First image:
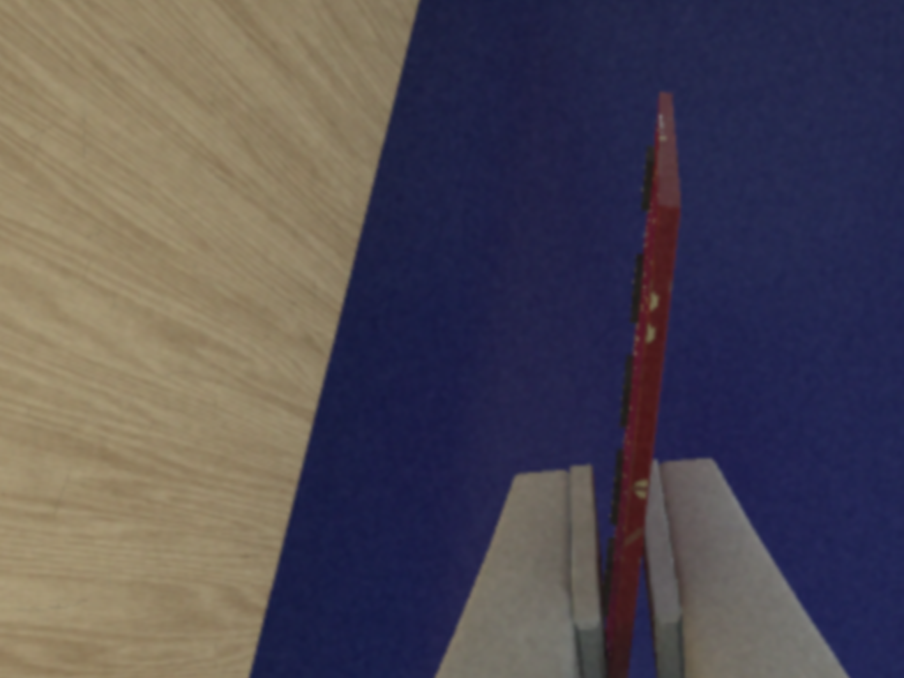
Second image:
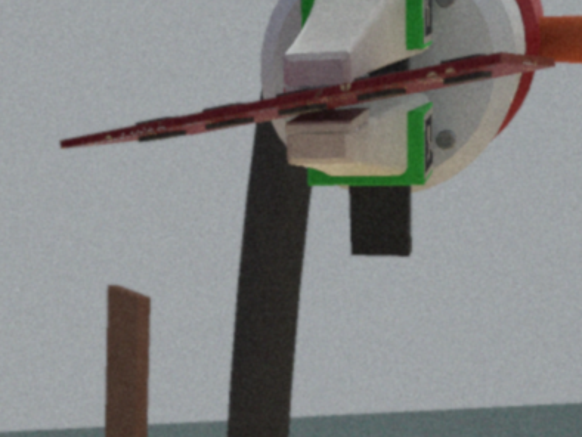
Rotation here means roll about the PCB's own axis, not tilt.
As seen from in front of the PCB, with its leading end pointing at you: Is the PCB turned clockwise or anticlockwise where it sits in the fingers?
Anticlockwise
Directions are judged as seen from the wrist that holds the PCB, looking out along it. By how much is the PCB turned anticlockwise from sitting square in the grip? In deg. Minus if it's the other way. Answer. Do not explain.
-9
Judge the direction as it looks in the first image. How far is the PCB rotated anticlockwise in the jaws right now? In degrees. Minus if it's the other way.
-9
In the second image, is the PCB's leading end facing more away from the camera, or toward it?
Toward
